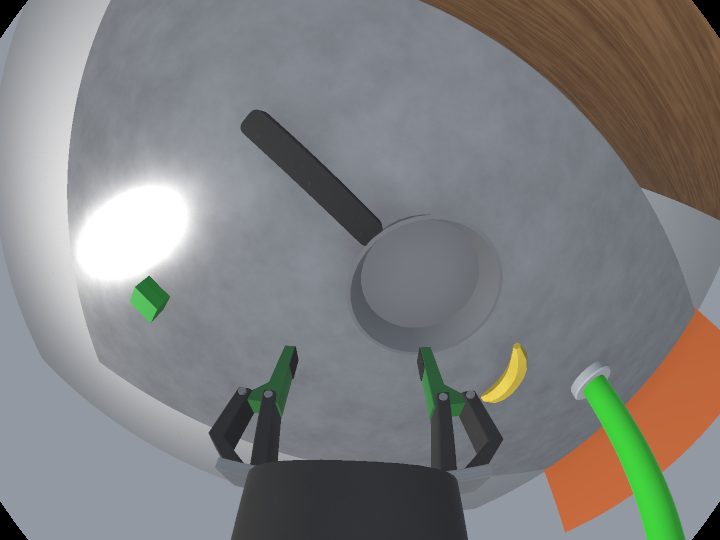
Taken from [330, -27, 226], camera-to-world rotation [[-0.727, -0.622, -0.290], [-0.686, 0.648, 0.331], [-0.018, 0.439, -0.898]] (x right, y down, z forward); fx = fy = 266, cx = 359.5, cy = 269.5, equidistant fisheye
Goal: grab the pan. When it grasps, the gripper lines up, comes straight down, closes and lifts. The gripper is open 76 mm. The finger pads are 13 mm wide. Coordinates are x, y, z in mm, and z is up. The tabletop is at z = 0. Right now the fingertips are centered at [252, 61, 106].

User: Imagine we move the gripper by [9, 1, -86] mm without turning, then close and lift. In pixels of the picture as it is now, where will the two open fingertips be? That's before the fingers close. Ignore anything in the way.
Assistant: [309, 281] and [394, 281]

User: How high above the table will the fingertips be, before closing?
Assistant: 20 mm

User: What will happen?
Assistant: It swings in the fingers, since they grip too far from its center of mass.

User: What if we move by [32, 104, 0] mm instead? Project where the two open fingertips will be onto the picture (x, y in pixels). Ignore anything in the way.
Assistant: [202, 387] and [284, 399]

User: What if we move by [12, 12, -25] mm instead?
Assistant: [281, 328] and [388, 331]

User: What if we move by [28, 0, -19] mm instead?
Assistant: [270, 310] and [385, 313]

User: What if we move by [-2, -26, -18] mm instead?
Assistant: [329, 315] and [445, 314]

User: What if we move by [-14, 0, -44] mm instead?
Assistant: [322, 323] and [420, 323]

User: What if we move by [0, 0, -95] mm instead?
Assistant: [319, 282] and [401, 282]

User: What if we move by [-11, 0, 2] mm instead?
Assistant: [310, 364] and [429, 364]

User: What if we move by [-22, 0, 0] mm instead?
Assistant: [323, 370] and [437, 369]
